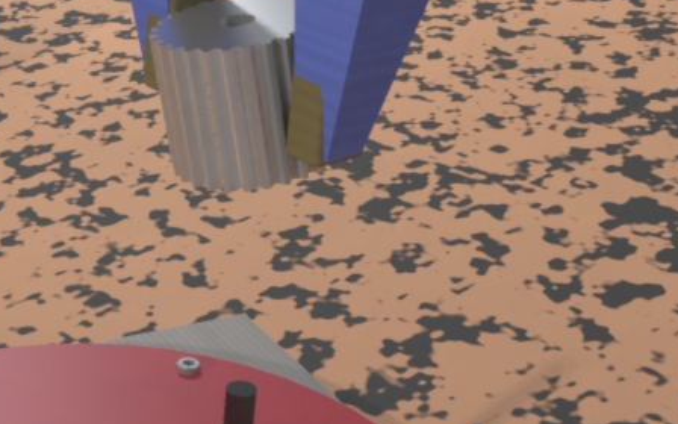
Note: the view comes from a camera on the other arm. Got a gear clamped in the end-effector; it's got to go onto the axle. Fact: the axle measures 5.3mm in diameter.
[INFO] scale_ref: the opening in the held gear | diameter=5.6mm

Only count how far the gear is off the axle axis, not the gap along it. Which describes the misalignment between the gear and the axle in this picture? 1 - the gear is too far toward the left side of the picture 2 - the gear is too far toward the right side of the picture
1

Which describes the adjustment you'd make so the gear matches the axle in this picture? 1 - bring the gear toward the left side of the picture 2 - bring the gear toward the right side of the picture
2

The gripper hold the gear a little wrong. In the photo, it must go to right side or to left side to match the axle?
Right side

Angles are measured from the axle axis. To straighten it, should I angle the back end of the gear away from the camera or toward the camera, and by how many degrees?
Away from the camera, 2 degrees

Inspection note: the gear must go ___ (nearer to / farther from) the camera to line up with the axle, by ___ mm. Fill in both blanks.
Farther from, 1.3 mm

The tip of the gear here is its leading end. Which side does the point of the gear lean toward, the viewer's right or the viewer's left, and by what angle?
The viewer's right, 13°

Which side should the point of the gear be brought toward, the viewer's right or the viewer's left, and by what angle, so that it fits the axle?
The viewer's left, 13°

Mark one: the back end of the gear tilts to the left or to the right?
left
